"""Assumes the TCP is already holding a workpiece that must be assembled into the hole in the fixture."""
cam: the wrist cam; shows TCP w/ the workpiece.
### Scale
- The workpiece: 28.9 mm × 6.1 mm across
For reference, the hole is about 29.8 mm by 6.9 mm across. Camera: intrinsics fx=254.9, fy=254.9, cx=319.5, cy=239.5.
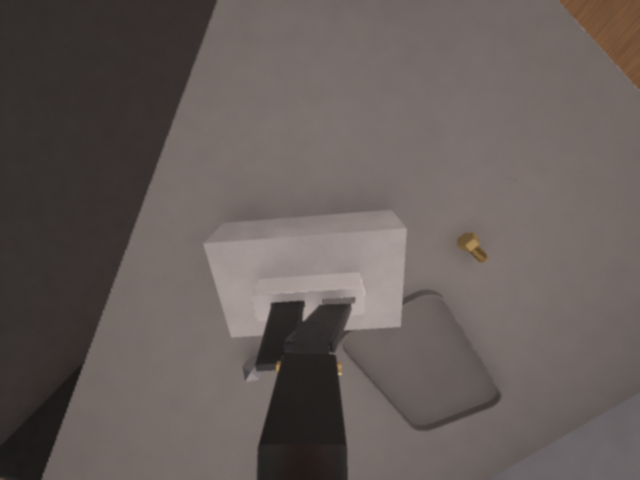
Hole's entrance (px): (338, 301)
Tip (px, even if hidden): (335, 307)
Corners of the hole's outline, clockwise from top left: (321, 299), (355, 297), (355, 303), (322, 305)
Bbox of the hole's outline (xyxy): [321, 297, 355, 305]
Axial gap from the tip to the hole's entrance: 4.1 mm
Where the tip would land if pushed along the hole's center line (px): (335, 304)
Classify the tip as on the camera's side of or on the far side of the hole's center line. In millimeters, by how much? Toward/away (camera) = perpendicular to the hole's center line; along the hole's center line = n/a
Far side, 2.3 mm
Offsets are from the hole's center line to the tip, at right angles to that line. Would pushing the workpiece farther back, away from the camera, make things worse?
Yes
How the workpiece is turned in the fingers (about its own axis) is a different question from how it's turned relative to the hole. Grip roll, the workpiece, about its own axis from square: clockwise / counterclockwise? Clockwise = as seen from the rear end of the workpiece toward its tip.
Counterclockwise
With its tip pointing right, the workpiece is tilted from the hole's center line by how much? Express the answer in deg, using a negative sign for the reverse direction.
10
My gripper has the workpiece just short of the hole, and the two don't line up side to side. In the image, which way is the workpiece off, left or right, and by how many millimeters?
Left, 3.5 mm
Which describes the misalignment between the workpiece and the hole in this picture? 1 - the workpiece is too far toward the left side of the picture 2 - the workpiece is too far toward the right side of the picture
1
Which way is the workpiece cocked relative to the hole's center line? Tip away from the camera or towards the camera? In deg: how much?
Away, 26°
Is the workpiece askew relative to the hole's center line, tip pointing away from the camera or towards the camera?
Away
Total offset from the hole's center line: 4.2 mm
